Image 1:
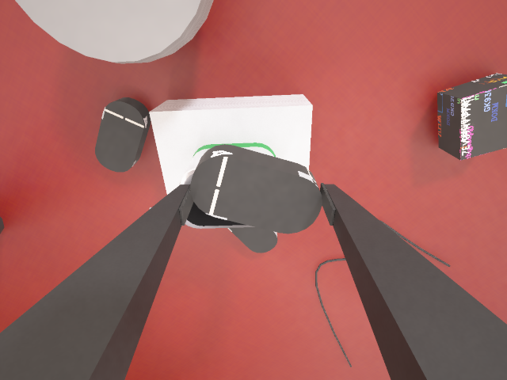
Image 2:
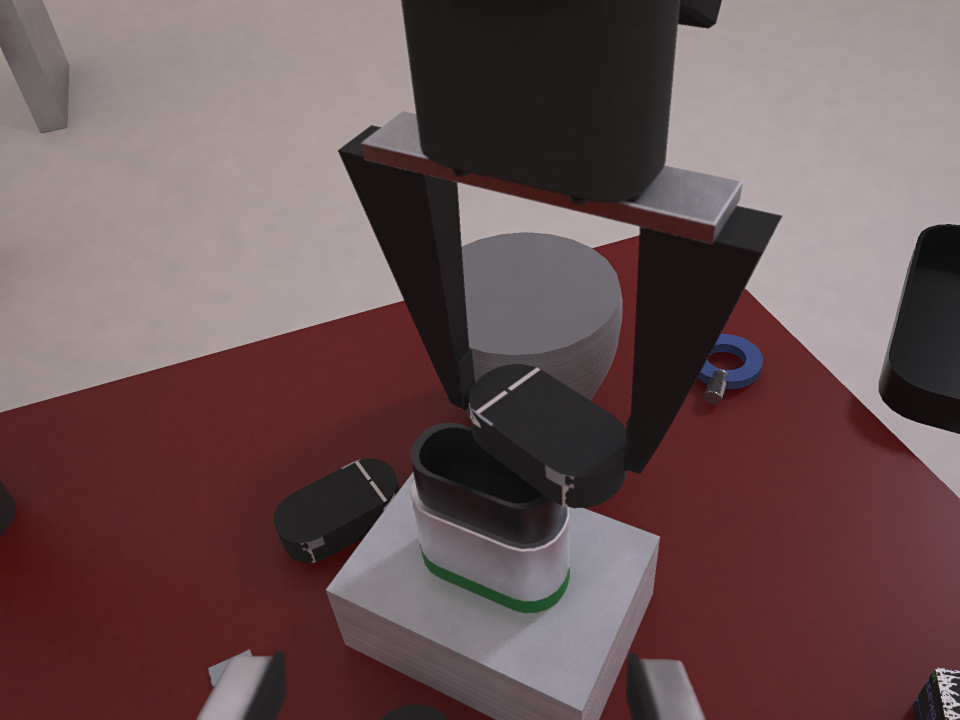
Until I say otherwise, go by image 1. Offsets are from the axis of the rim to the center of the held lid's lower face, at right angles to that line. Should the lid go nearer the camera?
No
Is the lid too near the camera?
Yes
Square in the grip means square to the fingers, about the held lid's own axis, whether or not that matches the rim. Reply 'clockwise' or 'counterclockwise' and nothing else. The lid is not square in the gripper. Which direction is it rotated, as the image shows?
clockwise
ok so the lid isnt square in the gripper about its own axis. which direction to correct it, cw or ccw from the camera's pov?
ccw
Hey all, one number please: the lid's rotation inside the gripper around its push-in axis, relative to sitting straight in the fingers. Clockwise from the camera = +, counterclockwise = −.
17°
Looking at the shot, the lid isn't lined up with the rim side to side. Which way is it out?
Right
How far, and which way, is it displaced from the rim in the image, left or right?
14.5 mm right
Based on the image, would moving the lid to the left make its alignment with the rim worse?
No
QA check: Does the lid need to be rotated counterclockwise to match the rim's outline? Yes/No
Yes
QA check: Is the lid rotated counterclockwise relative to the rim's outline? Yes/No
No
